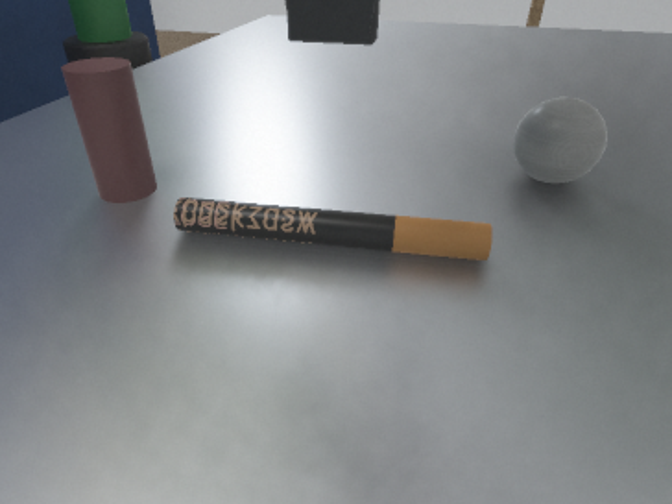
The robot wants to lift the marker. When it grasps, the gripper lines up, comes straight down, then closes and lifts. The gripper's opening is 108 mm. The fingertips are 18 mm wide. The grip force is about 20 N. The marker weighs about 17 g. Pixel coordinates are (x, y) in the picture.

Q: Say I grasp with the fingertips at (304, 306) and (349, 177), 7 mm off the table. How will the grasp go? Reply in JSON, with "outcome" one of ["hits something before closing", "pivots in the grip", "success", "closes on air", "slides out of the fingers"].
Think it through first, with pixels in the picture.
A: Way in: clear.
The fingers overlap it by 9 mm from their tips.
Width at the pads: 16 mm
Once gripped, the pads press on it head-on.
Weight: about 17 g
Center of mass: (327, 227), 2 mm horizontally from the middle of where it's gripped
The pads can hold that.
Answer: {"outcome": "success"}
